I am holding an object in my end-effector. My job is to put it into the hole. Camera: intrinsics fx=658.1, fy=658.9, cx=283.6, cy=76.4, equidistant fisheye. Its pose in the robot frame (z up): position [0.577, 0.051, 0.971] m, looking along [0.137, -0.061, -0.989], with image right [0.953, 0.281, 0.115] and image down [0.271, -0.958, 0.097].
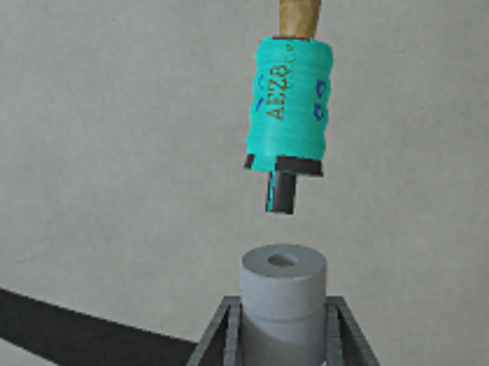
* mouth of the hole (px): (283, 260)
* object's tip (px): (279, 213)
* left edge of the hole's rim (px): (268, 260)
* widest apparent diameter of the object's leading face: 28 px
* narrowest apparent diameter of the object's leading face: 1 px
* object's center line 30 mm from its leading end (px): (295, 54)
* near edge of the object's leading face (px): (279, 213)
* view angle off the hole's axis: 65.3°
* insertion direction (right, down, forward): [0.00, 0.99, 0.15]
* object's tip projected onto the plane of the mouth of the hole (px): (279, 266)

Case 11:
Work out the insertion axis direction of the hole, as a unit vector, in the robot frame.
[0.29, -0.96, -0.06]

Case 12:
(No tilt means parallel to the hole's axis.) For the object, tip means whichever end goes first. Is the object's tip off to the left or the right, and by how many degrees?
The left, 5.8°

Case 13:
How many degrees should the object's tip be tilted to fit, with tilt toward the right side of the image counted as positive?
5.8°

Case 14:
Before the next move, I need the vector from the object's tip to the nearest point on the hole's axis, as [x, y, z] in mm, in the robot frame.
[1.0, 0.5, -3.0]

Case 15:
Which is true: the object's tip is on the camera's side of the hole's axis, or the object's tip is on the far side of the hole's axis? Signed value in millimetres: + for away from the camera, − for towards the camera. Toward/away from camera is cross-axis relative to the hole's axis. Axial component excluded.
-3.1

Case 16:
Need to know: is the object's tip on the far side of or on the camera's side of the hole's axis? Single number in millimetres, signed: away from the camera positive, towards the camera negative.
-3.1

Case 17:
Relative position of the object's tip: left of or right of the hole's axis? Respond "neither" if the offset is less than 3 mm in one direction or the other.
neither

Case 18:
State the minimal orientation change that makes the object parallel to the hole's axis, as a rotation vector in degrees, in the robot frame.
[18, 5, 8]

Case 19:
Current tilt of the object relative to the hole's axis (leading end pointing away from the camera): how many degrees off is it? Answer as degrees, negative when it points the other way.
-19.5

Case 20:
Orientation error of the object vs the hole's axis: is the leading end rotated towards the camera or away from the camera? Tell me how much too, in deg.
towards, 19.5°
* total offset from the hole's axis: 3.2 mm
